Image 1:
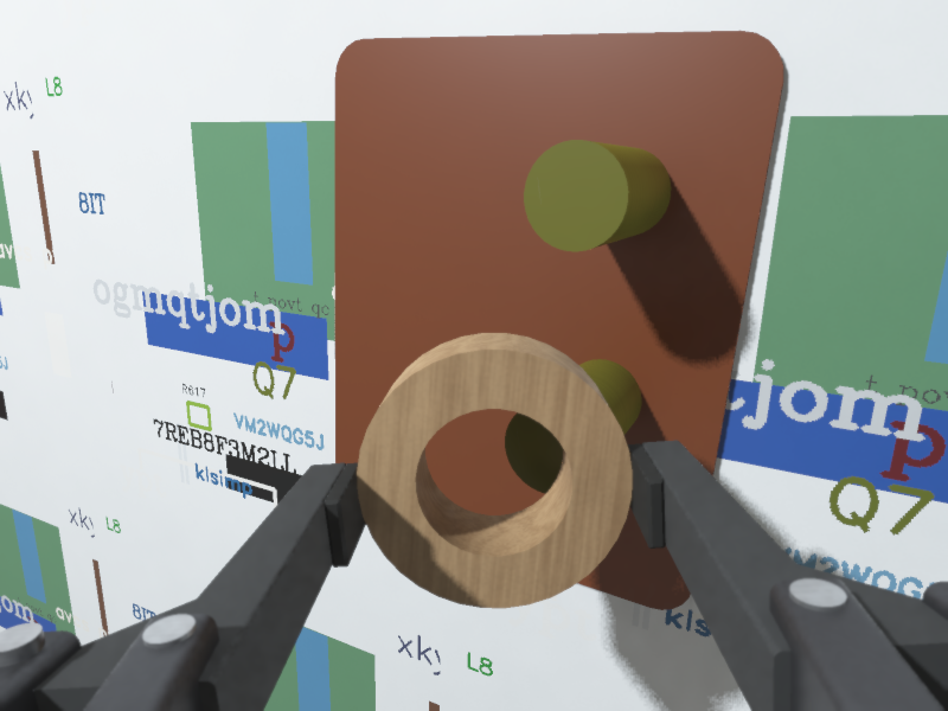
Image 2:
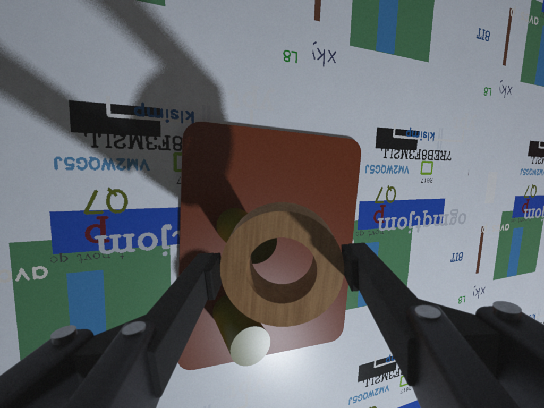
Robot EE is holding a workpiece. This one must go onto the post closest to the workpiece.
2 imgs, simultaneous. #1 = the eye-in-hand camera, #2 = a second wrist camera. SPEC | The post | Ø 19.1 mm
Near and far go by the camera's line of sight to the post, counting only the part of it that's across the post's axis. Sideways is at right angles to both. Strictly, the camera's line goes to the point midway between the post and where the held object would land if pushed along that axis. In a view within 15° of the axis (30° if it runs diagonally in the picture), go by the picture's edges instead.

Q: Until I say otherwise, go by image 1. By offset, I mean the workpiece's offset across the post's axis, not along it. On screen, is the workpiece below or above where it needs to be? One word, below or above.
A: above

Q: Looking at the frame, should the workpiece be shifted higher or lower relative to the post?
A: Lower

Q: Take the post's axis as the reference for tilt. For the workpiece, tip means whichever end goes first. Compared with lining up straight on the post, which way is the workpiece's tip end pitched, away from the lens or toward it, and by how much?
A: Away from the lens, 19.6°

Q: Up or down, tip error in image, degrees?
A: Up 16.1°

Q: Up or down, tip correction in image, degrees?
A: Down 16.1°

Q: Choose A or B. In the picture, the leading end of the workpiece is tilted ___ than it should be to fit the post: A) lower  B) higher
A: B

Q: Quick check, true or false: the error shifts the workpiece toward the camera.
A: False

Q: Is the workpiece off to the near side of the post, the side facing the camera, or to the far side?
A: far
